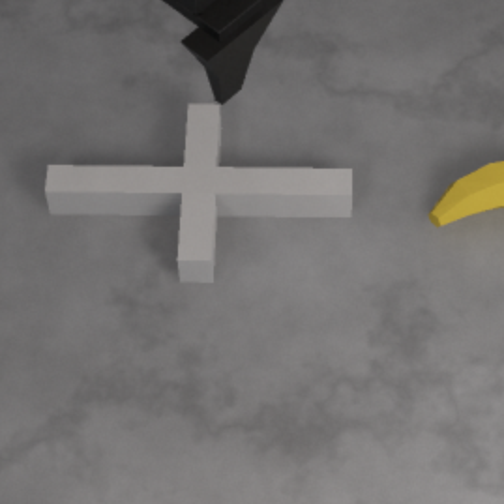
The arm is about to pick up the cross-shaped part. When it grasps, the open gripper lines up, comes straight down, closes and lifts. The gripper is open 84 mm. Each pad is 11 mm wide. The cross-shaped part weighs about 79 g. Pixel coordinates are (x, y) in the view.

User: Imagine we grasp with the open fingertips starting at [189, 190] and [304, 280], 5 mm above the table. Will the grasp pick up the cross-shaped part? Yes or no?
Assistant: No
